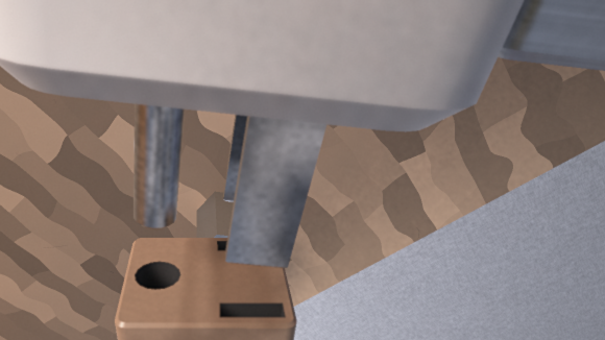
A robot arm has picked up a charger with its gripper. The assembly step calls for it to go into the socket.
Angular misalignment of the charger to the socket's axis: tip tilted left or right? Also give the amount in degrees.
Left, 6 degrees

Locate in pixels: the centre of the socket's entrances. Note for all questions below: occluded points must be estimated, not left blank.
(205, 275)

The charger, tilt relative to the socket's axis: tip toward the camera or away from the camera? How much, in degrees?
Away, 1 degree

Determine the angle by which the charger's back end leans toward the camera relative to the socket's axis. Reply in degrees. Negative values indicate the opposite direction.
1

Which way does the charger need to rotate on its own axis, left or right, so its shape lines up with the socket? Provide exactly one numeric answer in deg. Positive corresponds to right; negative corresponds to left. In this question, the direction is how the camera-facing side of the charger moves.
1

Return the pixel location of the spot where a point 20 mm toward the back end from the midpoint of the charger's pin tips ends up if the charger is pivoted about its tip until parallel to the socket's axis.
(207, 27)

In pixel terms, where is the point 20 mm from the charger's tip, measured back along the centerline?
(231, 29)

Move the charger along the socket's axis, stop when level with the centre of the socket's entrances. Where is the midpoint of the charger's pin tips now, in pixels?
(206, 275)

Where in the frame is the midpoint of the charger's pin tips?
(206, 225)
